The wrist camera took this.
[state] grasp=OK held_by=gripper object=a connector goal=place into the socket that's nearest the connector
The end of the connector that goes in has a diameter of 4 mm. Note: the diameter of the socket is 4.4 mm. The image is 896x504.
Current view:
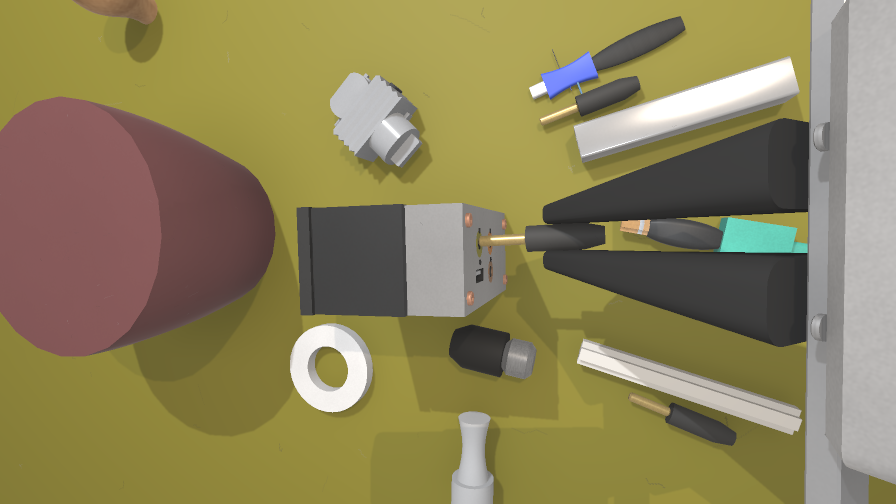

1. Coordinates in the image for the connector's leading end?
(479, 241)
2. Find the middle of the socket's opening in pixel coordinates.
(479, 243)
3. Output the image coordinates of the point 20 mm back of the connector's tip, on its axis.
(532, 238)
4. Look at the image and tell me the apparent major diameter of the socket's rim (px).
12
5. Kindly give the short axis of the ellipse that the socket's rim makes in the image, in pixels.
3
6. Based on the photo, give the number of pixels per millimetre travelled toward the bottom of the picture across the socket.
2.7
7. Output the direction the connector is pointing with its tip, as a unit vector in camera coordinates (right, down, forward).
[-0.95, 0.04, 0.32]
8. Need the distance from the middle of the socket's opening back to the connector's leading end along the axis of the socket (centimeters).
0.0
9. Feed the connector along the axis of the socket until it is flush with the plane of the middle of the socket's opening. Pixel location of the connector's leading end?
(478, 241)
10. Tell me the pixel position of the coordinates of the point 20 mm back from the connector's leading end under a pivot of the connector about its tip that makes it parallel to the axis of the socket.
(533, 240)
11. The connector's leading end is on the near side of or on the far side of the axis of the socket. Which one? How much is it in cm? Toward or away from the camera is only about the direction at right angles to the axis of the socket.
0.1 cm to the near side
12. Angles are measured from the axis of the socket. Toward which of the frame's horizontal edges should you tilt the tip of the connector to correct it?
Toward the top edge
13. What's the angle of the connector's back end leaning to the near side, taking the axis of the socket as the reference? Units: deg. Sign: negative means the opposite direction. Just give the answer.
2
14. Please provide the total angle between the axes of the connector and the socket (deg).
3
